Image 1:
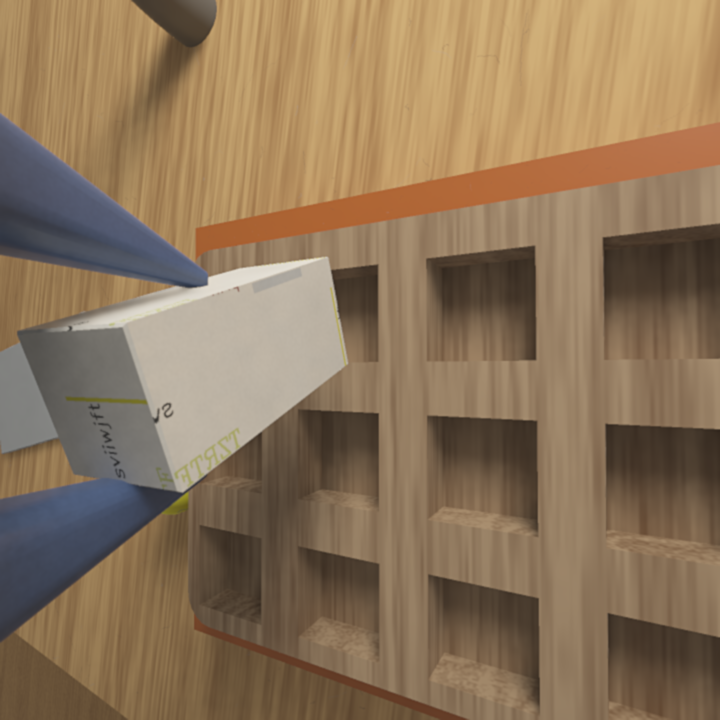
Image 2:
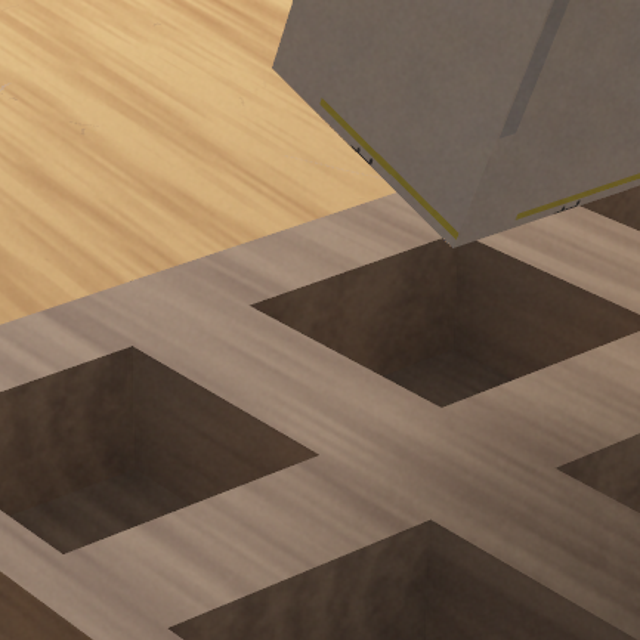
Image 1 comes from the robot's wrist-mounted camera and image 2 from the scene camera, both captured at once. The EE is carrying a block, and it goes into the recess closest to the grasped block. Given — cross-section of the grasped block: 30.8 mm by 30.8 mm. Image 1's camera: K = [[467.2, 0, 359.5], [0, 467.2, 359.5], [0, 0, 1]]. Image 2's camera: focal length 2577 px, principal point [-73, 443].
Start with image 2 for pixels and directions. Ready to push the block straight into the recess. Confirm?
No. Tilt the block's rear end 15 degrees left and 15 degrees to the far side, pivoting on its leading end. Shift the block 1.0 mm left and 1.8 mm to the far side. Then guide it straight in.
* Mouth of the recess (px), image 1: [336, 315]
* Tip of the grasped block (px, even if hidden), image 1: [294, 314]
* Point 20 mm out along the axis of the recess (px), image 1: [302, 309]
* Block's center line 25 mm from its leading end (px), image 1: [240, 340]
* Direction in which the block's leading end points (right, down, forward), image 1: [0.43, -0.34, 0.84]
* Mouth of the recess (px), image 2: [450, 314]
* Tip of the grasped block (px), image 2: [468, 125]
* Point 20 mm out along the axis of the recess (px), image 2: [458, 147]
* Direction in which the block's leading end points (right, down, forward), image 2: [-0.15, 0.69, 0.71]
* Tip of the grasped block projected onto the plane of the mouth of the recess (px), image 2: [459, 321]
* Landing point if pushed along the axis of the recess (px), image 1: [334, 321]
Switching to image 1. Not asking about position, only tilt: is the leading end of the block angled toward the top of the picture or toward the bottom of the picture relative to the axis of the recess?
Up
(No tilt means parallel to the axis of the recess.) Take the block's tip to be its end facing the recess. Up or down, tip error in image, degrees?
Up 20°
